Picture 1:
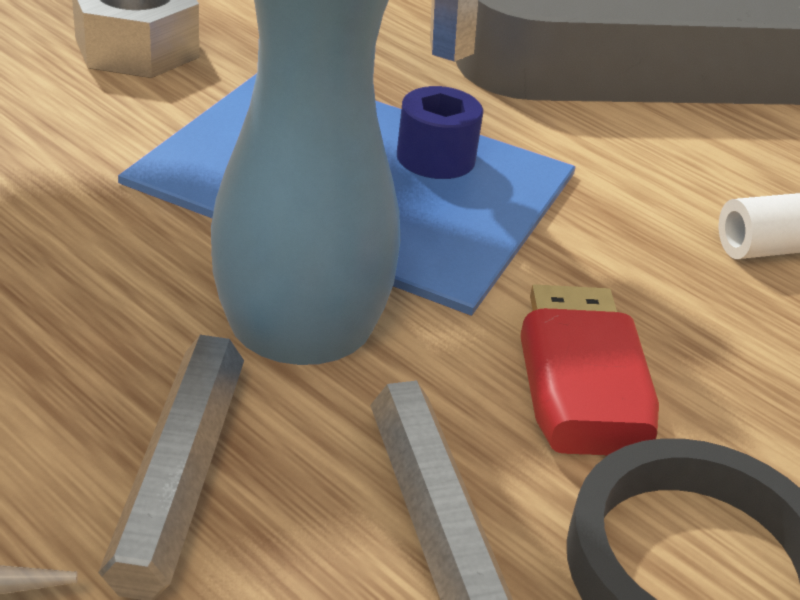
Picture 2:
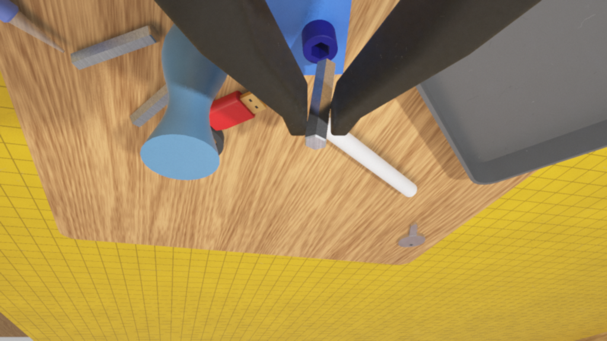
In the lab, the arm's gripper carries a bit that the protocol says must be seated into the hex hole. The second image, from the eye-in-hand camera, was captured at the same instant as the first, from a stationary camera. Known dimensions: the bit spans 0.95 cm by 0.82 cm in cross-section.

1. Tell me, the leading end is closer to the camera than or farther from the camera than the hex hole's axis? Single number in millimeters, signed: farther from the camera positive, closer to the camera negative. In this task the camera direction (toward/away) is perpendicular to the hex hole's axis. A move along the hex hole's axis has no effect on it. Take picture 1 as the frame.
+1.8
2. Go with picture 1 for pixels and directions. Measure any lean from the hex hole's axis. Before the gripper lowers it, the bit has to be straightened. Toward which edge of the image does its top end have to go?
Right
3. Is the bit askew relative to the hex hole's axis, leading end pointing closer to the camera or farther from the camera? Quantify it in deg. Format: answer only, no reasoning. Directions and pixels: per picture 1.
Farther, 10 deg
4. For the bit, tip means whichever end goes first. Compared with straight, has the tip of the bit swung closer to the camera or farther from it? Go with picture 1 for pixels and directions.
farther
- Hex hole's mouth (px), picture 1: (443, 104)
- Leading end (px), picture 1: (451, 49)
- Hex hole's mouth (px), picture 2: (320, 50)
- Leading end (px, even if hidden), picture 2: (326, 65)
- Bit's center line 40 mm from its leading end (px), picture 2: (316, 133)
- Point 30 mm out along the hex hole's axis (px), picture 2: (325, 96)
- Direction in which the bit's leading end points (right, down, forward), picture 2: [0.13, -0.81, 0.58]
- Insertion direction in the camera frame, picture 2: [-0.05, -0.81, 0.58]
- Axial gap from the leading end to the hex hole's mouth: 11.4 mm
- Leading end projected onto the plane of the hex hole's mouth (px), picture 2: (324, 49)
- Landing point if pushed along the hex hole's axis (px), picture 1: (444, 100)
